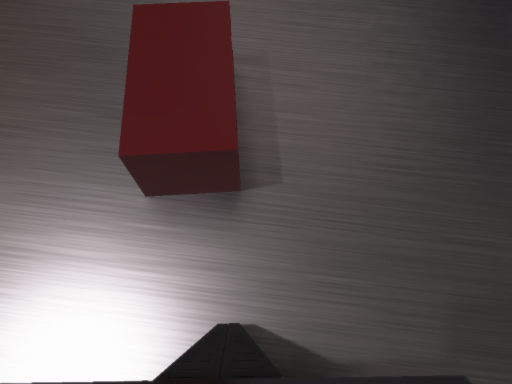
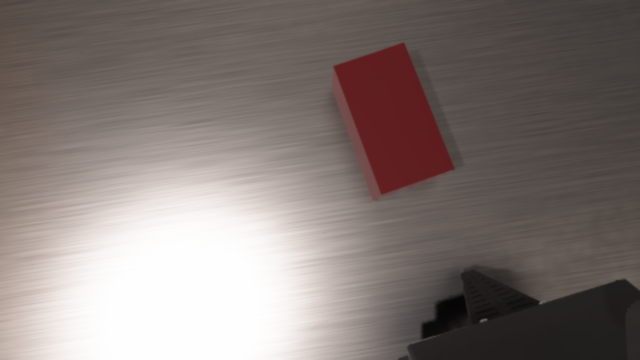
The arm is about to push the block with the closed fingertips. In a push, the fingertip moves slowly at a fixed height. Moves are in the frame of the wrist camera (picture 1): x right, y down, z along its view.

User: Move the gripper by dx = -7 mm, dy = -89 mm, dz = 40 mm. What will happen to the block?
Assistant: It slides, and turns counterclockwise by about 10° (seen from above).

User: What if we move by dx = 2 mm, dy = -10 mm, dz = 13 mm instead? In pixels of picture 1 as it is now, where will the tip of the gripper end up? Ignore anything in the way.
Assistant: (234, 295)

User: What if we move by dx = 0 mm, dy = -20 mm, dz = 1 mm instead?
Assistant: (229, 279)

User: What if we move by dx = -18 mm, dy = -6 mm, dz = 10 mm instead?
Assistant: (189, 307)
